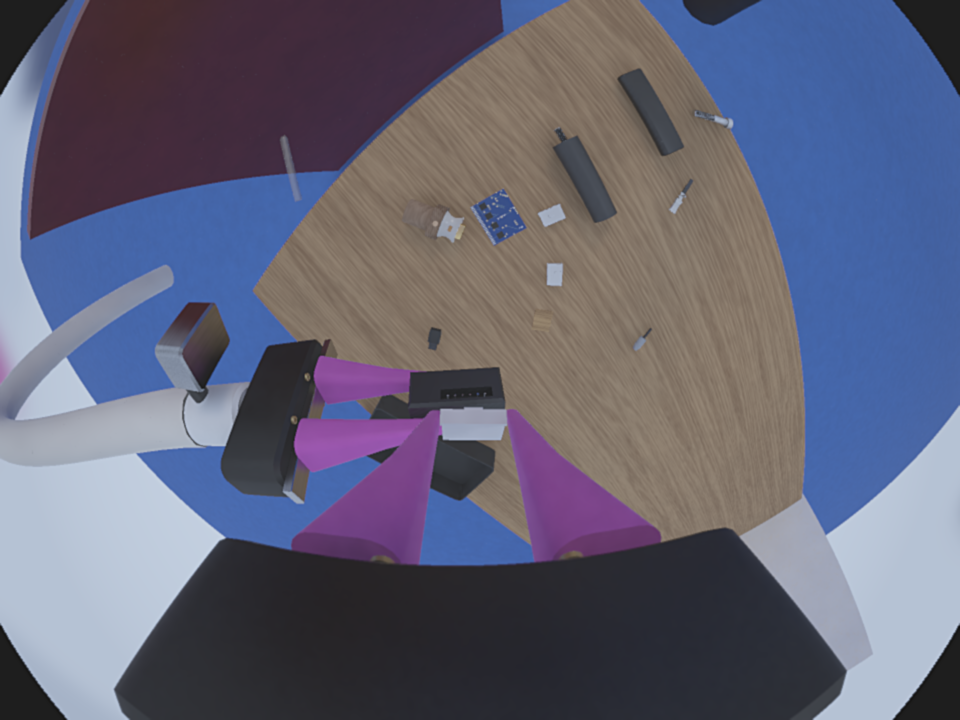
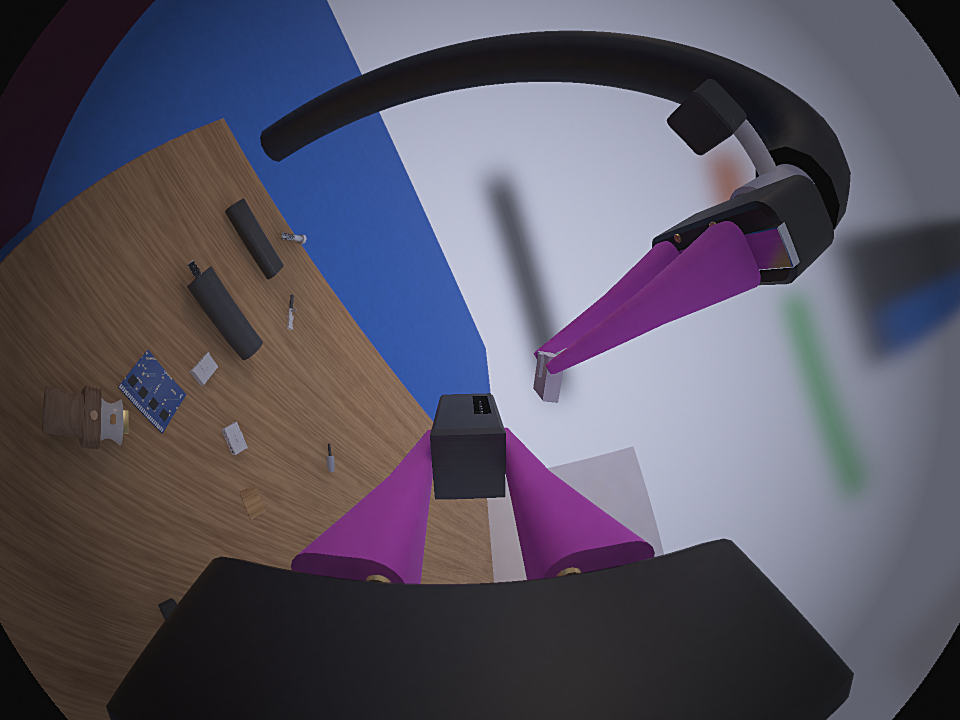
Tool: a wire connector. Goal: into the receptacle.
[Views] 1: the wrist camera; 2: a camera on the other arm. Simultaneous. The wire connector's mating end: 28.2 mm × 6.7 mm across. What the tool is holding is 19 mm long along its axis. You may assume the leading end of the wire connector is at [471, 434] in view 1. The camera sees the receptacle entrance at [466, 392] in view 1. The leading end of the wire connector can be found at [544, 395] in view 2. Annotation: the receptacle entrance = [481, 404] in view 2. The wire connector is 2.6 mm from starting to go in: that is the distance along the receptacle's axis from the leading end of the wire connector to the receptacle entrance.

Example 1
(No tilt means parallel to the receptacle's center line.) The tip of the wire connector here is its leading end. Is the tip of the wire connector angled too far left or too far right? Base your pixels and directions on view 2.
Too far left
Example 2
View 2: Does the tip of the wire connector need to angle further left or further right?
Further right
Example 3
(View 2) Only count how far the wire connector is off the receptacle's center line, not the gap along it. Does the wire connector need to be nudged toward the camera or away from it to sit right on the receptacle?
Toward it
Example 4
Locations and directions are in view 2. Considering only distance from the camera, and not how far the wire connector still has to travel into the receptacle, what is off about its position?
It is too far from the camera
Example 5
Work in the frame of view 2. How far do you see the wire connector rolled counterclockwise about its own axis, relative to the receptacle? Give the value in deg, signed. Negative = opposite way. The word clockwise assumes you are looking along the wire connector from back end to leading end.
-4
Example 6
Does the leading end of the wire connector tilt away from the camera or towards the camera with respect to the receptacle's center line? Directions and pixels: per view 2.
Towards
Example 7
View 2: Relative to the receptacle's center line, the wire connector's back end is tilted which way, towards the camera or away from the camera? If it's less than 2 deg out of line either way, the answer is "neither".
Away
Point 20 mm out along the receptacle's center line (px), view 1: [465, 367]
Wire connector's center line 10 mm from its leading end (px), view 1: [472, 425]
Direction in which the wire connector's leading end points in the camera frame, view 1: [-0.06, 0.60, 0.80]
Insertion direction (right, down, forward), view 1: [0.00, 0.71, 0.71]
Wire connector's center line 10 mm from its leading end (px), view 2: [547, 373]
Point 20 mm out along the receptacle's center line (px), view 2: [480, 359]
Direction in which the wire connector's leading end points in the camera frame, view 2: [-0.12, 0.99, 0.10]
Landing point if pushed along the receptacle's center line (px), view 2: [544, 401]
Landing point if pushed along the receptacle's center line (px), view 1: [472, 436]
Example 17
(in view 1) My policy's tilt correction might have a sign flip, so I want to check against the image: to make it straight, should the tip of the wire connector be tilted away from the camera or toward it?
The tip should be tilted toward the camera.
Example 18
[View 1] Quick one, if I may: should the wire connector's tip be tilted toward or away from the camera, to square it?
Toward
